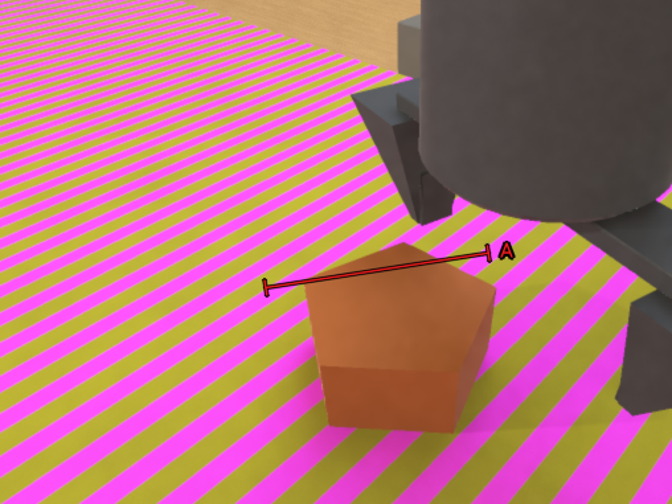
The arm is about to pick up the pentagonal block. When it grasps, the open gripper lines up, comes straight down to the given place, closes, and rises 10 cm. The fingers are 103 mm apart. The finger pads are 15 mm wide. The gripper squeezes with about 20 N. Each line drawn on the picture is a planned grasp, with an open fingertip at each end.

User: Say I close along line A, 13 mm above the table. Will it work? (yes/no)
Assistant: no
